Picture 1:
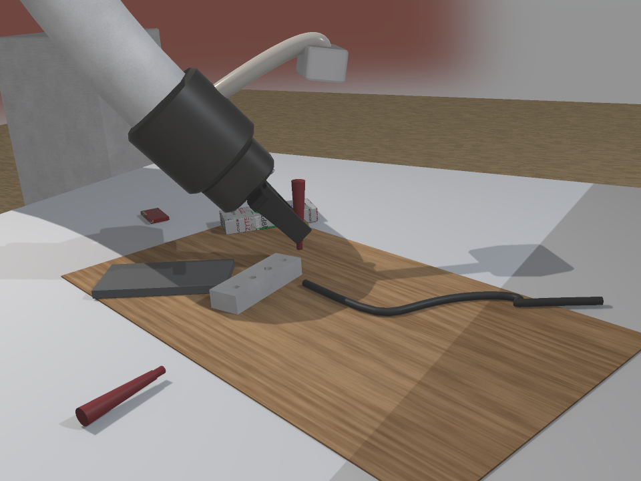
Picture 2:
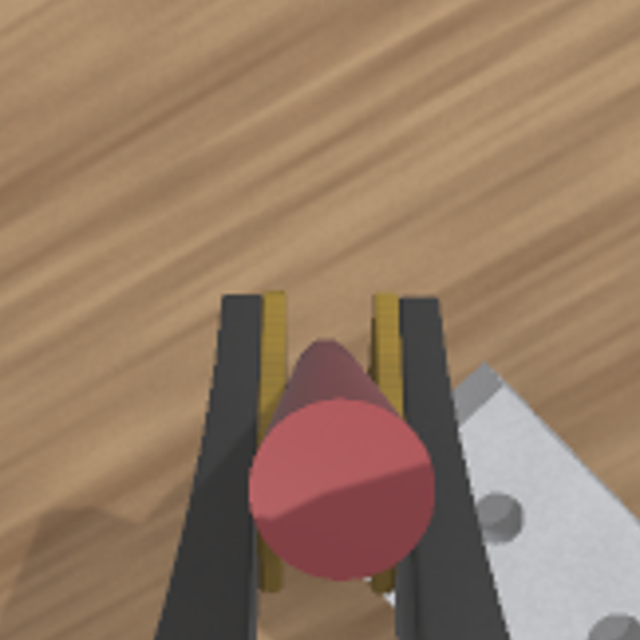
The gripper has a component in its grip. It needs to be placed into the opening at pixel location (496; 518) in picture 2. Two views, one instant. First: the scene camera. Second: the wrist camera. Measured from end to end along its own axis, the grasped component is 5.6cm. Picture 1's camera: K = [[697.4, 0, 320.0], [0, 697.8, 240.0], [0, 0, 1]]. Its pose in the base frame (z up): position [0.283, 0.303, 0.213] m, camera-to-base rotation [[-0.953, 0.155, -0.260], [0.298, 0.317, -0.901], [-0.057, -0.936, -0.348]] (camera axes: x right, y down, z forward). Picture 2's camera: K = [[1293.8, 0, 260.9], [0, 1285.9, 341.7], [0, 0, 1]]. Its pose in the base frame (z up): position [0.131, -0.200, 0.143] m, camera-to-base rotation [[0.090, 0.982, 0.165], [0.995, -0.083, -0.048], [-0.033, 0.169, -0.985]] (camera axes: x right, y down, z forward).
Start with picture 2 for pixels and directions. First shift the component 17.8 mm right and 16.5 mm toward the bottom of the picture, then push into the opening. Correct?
No. Tilt the component's back end 2.9 degrees toward the bottom of the picture, pivoting on its tip. Then make that move, and guide it straight in.
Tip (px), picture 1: (299, 249)
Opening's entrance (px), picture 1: (282, 260)
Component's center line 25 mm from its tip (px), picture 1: (299, 219)
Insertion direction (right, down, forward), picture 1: [0.06, 0.94, 0.35]
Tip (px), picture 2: (325, 362)
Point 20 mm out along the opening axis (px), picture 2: (530, 587)
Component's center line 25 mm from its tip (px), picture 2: (330, 403)
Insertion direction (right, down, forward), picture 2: [0.03, -0.17, 0.99]
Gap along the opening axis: 0.3 mm
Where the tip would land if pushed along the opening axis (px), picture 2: (325, 362)
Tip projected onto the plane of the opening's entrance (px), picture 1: (299, 249)
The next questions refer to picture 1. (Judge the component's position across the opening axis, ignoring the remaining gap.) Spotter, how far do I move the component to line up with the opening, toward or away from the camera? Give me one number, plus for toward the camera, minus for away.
+20.0 mm
